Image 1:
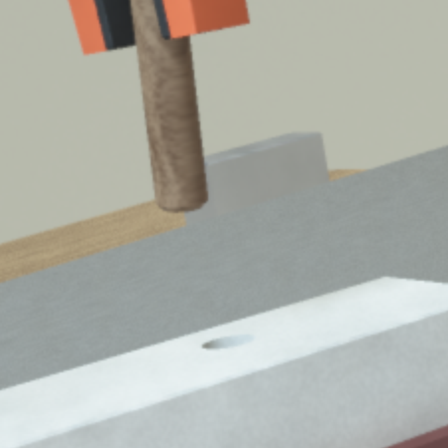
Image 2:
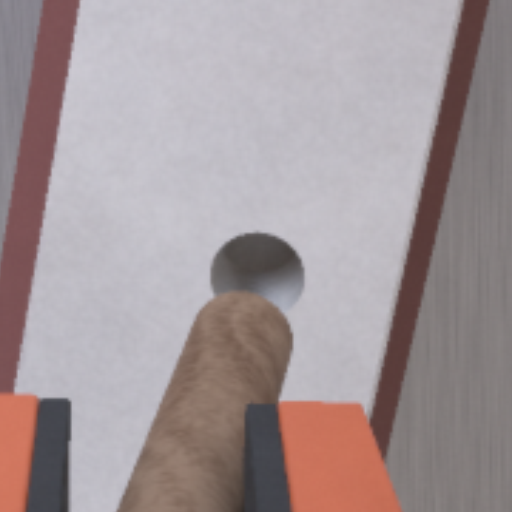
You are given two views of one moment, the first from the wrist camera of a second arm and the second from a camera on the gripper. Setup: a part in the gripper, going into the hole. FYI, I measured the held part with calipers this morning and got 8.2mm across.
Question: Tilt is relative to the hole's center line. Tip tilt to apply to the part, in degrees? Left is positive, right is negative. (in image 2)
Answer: +6.2°
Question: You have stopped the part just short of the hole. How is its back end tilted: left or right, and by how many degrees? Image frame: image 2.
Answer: Left, 6.2°
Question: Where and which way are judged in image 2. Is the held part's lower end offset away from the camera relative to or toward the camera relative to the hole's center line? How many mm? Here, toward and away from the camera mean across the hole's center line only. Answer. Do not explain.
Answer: Toward, 4.7 mm
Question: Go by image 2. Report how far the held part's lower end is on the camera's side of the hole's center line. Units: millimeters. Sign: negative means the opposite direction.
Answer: 4.7
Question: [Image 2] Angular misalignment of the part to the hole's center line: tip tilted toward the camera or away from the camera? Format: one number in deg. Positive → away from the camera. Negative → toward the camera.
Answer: 0.1
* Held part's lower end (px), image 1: (183, 207)
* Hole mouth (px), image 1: (228, 341)
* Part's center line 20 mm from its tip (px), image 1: (167, 80)
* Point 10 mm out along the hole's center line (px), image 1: (217, 281)
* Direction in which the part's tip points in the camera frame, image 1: [0.04, 0.94, 0.35]
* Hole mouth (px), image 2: (257, 276)
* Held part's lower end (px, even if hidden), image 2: (243, 334)
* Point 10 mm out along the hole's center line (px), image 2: (254, 321)
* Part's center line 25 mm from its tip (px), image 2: (192, 483)
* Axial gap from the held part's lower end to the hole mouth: 23.1 mm
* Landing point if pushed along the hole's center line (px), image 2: (251, 228)
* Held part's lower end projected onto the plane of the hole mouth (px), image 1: (209, 349)
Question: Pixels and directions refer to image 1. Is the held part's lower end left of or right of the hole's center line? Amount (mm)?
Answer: Left, 3.2 mm
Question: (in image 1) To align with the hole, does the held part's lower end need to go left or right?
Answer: Right
